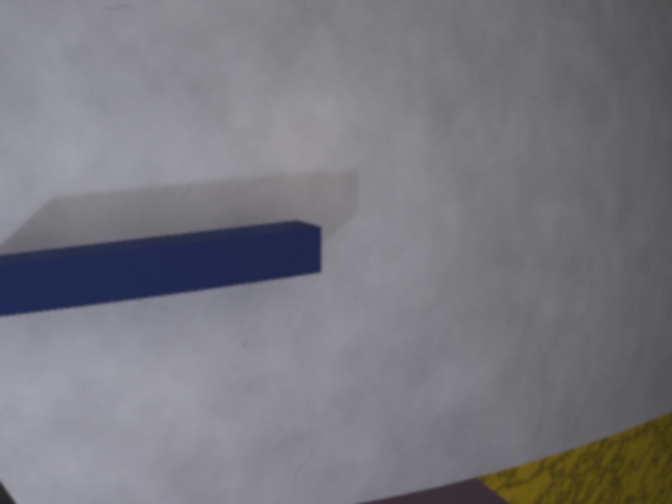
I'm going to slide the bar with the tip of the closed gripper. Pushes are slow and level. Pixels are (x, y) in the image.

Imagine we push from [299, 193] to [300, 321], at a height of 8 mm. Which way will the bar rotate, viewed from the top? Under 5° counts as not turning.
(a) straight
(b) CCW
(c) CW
c

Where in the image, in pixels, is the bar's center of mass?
[163, 264]

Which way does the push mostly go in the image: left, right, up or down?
down
